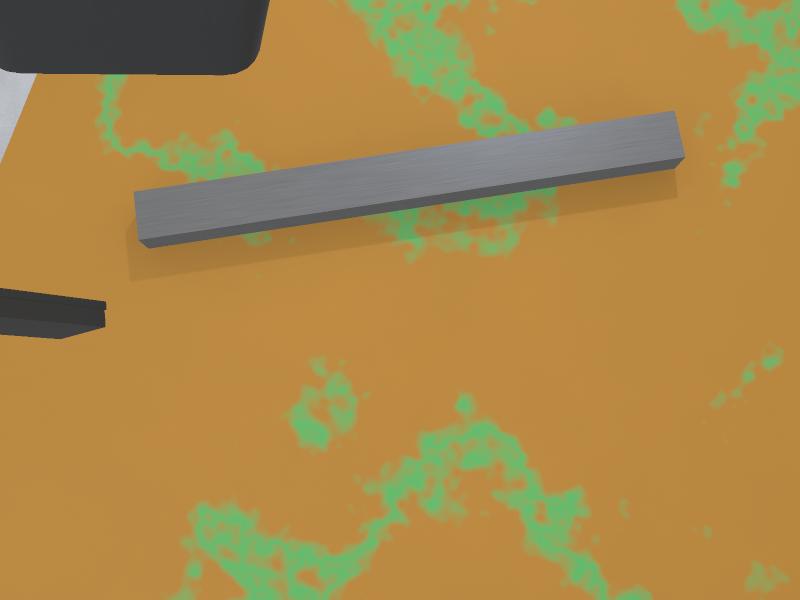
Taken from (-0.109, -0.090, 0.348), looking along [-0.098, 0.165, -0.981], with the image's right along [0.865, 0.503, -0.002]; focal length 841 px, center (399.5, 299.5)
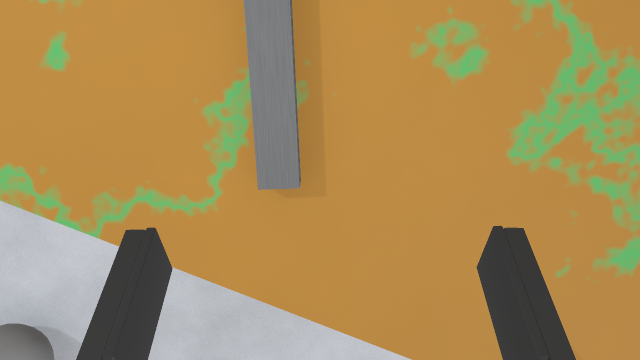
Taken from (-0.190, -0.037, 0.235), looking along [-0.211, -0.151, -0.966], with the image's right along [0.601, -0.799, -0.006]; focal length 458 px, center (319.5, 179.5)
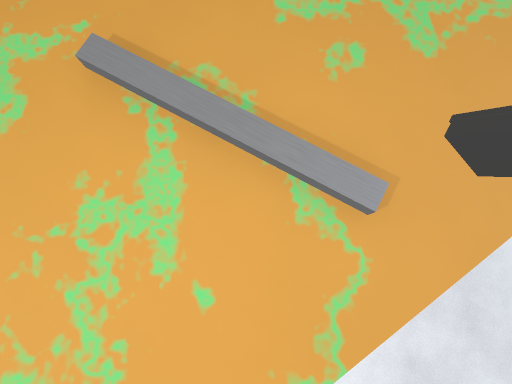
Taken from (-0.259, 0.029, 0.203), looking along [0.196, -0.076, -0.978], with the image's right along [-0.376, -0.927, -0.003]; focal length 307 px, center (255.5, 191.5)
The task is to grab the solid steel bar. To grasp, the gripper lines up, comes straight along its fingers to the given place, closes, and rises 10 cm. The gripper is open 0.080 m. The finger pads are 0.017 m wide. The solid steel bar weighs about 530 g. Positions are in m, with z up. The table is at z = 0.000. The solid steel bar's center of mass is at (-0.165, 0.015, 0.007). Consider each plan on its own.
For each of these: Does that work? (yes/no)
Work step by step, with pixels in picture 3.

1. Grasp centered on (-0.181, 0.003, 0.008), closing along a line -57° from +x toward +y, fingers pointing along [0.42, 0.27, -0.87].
Open fingertips: (214, 180) and (282, 89)
Their height above the table: 0.008 m
Way in: clear.
The fingers overlap it by 0.012 m from their tips.
Width at the pads: 0.022 m
Once gripped, the pads press on it about 5° from head-on.
Weight: about 530 g
Center of mass: (225, 120)
The pads can hold that.
Answer: yes

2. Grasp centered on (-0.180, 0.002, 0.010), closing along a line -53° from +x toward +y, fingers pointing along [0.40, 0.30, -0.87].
Open fingertips: (219, 180) and (280, 84)
Their height above the table: 0.010 m
Way in: clear.
The fingers overlap it by 0.010 m from their tips.
Width at the pads: 0.021 m
Once gripped, the pads press on it head-on.
Weight: about 530 g
Center of mass: (225, 120)
The pads can hold that.
Answer: yes
